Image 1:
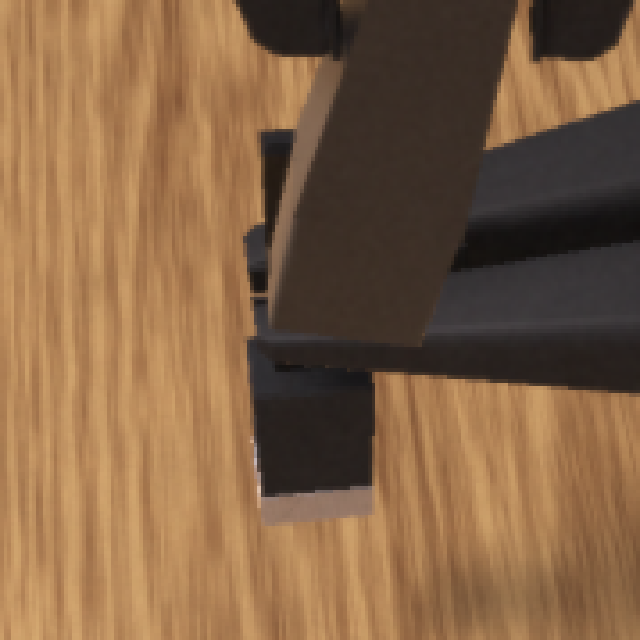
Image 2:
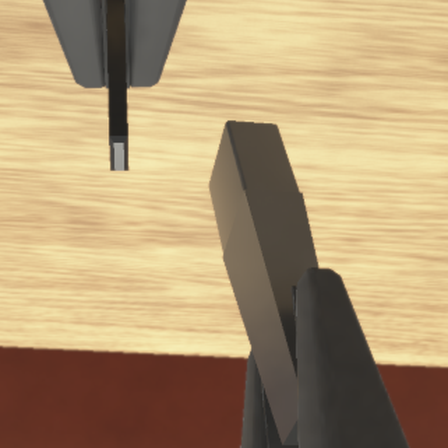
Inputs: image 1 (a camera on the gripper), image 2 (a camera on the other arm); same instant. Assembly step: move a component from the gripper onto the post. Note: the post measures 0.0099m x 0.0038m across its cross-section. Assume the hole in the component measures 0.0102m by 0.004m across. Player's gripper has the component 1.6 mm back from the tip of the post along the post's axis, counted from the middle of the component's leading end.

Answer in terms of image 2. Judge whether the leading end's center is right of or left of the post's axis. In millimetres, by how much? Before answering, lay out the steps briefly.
Leading end at (241, 156), post at (119, 157)
Gap along the axis ≈ 1.6 mm
Pushed straight on, it lands at (240, 150)
Its miss has a component of 121.8 px right
Scale that way ≈ 5.04 px/mm
Offset = 121.8 / 5.04 = 24.2 mm
Final answer: 24.2 mm right

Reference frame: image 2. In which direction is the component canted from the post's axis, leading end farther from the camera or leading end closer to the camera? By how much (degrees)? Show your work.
If it were straight, the component would be seen about 49° from end-on
It's seen about 40° from end-on
Its back end leans 49 - 40 = 9° closer to the camera, so its leading end points farther from the camera
Final answer: 9° farther

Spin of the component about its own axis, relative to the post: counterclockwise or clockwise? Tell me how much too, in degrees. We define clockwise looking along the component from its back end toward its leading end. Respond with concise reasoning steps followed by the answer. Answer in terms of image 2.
Across its leading end, its midline runs from (216, 154) to (266, 157)
Matched to the post, that would run from (215, 157) to (267, 155)
So it's rolled about 8° clockwise
Final answer: 8° clockwise
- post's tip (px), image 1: (303, 135)
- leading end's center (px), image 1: (345, 299)
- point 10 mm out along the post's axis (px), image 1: (302, 73)
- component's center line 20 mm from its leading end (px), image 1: (379, 185)
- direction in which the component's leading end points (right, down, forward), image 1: [-0.30, 0.40, 0.87]
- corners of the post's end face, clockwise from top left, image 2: (113, 143), (123, 142), (124, 170), (114, 171)
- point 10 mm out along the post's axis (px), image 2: (120, 197)
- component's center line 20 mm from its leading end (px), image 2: (260, 227)
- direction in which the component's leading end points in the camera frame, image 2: [-0.11, -0.77, 0.62]
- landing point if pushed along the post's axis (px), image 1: (345, 308)

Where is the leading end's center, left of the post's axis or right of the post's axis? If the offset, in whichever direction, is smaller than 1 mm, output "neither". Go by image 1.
right

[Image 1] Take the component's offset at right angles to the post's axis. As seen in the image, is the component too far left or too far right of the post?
Too far right
